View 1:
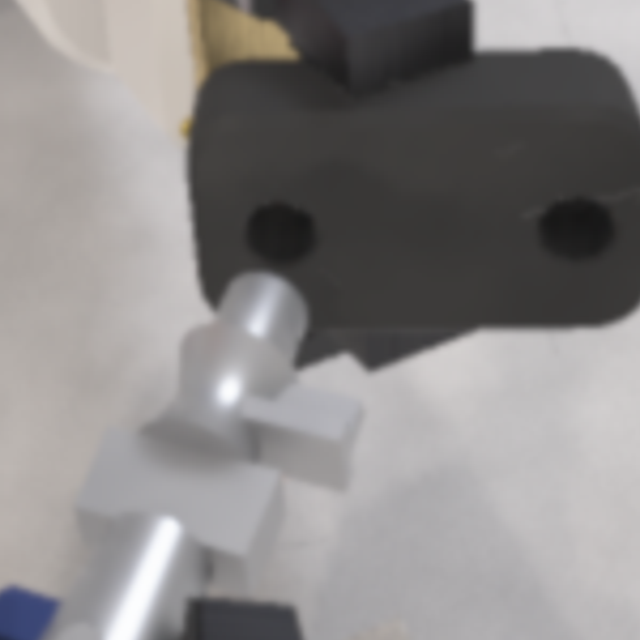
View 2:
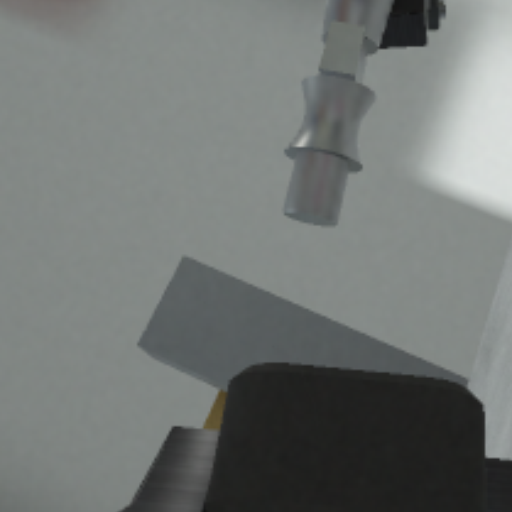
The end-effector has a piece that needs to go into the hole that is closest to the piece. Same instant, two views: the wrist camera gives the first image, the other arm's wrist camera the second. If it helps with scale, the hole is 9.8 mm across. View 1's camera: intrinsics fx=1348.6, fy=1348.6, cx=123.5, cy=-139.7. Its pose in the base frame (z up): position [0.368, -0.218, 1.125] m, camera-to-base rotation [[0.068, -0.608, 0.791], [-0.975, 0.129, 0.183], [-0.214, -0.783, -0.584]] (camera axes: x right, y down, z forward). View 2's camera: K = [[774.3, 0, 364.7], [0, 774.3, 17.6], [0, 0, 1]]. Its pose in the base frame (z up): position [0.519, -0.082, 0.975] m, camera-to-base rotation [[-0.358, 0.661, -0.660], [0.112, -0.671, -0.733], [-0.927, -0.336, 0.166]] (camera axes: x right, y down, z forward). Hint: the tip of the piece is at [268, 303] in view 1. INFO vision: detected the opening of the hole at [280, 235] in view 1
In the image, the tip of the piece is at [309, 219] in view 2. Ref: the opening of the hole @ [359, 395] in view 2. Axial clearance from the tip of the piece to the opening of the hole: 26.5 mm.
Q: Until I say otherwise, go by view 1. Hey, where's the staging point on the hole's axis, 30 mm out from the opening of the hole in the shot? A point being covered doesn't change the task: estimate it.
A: [275, 399]

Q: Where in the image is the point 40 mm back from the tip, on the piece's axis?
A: [128, 625]

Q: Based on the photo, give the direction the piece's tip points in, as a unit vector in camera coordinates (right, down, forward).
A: [0.40, -0.46, 0.79]

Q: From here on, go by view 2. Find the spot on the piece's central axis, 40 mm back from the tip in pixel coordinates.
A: [358, 6]

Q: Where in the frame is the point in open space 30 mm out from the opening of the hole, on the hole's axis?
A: [374, 206]

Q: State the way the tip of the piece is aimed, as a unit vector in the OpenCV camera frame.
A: [-0.20, 0.88, -0.43]

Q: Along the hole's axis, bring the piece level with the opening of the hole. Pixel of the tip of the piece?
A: [285, 388]

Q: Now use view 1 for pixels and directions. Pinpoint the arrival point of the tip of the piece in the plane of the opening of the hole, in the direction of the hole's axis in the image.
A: [273, 168]

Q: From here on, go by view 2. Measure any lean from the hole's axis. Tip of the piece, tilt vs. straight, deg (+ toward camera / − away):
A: -18°

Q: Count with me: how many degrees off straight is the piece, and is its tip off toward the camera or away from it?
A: 18 degrees, away from the camera.

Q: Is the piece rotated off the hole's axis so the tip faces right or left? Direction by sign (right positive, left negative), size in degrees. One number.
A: -5

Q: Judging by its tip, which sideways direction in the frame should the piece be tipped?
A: Right

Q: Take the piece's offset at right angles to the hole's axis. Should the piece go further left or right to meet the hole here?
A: right
